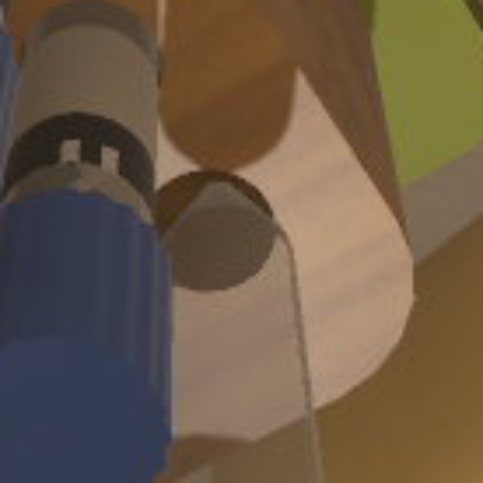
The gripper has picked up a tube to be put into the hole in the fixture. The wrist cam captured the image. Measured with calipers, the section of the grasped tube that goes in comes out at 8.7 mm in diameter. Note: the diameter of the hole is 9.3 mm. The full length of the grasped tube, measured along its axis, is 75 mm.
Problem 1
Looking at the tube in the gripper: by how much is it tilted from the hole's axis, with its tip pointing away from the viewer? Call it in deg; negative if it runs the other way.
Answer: -5
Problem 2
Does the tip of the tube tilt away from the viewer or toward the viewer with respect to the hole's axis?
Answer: toward
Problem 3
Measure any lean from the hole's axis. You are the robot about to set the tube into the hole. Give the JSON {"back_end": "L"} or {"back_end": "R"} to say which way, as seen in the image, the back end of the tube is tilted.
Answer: {"back_end": "R"}
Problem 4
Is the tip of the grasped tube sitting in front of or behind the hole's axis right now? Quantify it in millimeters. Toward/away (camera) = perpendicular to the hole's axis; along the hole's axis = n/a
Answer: 3.9 mm in front
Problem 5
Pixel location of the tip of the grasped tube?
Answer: (219,195)
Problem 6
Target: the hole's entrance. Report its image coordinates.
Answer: (207,232)
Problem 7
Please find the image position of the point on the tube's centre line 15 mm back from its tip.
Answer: (230,332)
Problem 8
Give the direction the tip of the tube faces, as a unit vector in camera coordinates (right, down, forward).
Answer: [0.00, -0.65, 0.76]
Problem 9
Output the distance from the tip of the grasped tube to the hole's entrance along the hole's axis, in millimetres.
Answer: 2.3
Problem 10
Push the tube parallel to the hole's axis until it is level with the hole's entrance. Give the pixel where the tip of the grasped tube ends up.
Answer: (218,179)
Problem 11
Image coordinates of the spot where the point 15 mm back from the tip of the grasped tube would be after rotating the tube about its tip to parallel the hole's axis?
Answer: (222,312)
